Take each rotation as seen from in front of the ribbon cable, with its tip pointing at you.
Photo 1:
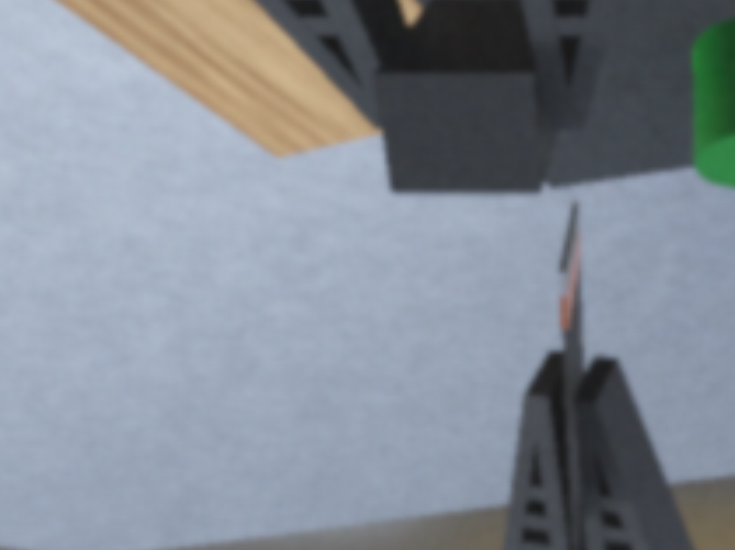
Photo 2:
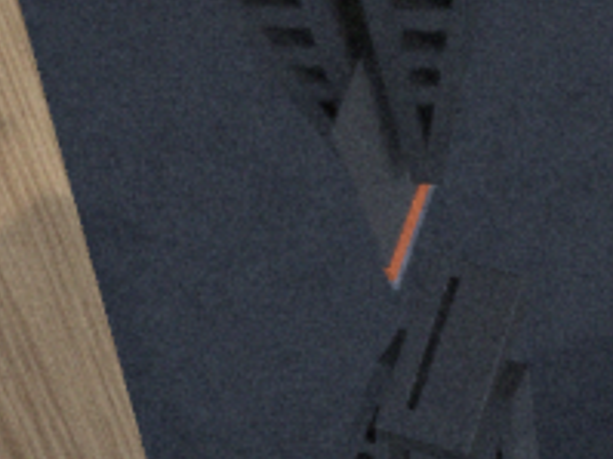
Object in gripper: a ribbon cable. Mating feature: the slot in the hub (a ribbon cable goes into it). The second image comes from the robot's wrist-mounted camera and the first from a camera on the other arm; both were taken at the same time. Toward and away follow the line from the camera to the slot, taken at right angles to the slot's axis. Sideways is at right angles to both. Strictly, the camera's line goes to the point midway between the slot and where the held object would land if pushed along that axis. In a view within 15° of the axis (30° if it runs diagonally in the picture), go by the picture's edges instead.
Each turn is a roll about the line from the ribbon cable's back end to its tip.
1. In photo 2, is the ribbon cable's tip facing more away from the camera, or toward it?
Away

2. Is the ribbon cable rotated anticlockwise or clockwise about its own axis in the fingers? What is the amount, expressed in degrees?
15° anticlockwise
